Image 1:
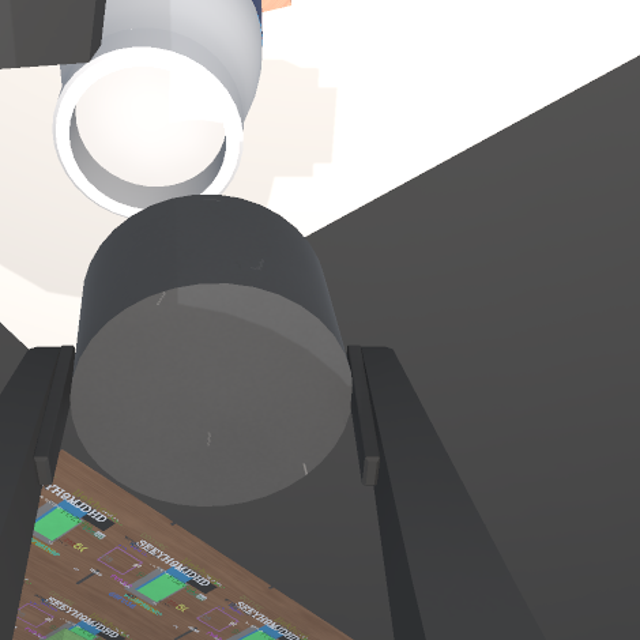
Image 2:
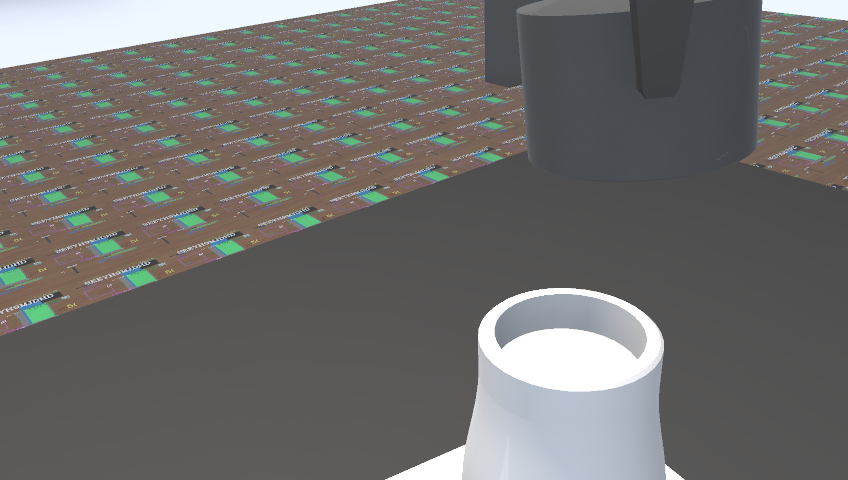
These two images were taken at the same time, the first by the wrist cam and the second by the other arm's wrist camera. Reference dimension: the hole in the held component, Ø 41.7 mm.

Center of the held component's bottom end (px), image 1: (205, 305)
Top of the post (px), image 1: (147, 141)
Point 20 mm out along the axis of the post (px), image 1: (139, 192)
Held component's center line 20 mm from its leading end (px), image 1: (210, 367)
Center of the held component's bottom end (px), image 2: (637, 147)
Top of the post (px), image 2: (569, 331)
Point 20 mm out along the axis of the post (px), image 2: (573, 250)
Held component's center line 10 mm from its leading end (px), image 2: (636, 100)
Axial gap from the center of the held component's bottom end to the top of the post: 37.6 mm
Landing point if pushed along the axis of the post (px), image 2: (624, 301)
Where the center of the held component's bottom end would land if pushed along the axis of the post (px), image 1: (210, 200)

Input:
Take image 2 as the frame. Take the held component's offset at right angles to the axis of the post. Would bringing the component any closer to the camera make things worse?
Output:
No

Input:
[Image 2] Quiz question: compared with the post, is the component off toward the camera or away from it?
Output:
Away from it

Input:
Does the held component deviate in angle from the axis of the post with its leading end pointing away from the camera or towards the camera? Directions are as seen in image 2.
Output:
Towards

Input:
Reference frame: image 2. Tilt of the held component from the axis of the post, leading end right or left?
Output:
Right

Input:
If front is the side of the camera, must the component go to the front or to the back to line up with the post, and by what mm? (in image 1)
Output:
To the front, 12.0 mm.

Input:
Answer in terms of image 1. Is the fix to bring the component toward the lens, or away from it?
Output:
Toward the lens, 12.0 mm.

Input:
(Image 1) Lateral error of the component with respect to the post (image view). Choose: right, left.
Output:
Right

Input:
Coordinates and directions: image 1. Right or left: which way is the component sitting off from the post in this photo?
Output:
right

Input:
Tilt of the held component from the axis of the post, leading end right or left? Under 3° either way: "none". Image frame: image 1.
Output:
Left

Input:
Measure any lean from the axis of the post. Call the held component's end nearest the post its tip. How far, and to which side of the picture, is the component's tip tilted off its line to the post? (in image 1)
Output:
4° to the left
